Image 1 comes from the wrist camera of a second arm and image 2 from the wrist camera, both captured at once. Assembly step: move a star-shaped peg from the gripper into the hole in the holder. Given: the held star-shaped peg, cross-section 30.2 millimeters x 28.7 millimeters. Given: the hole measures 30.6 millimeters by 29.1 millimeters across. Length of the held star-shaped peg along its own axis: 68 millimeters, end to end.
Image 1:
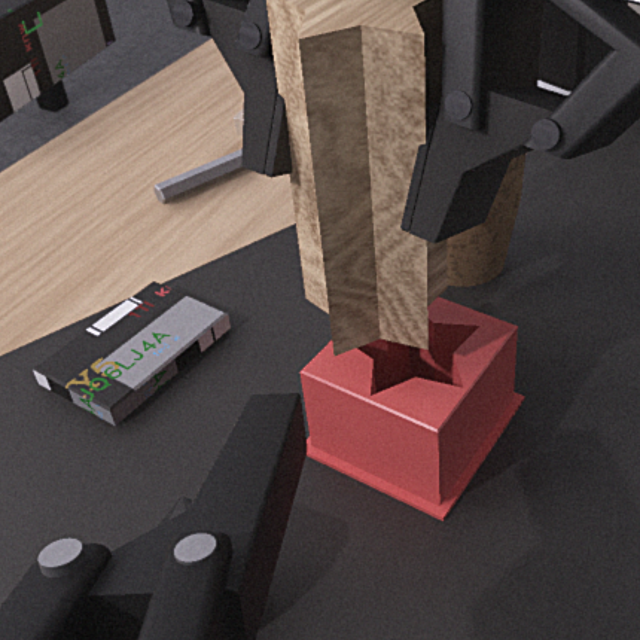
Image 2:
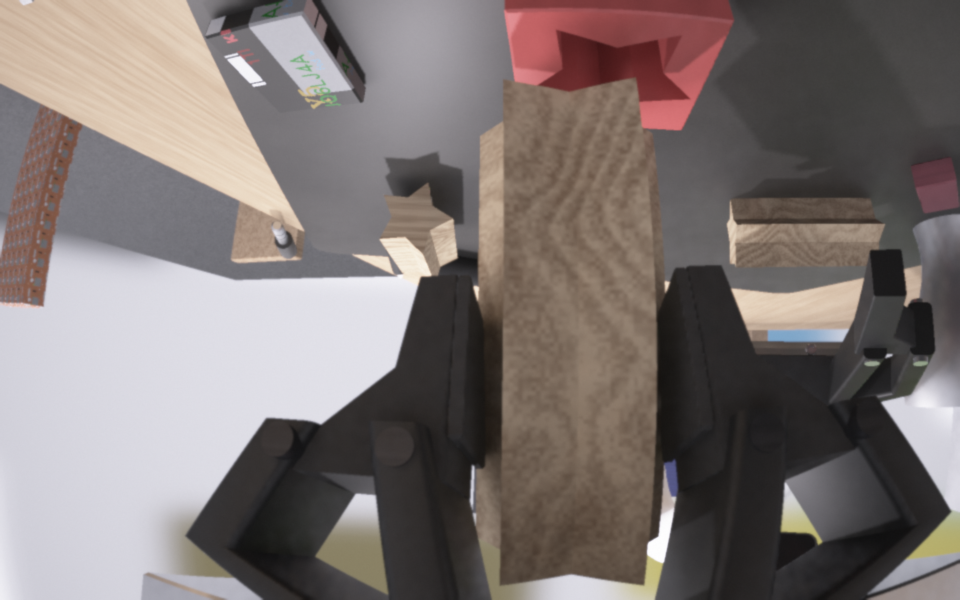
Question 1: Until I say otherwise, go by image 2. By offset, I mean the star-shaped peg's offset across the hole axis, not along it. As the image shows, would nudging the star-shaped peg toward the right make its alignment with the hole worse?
No

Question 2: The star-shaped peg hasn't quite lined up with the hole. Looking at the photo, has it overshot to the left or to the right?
It has overshot to the left.

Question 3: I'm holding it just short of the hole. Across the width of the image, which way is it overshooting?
To the left.
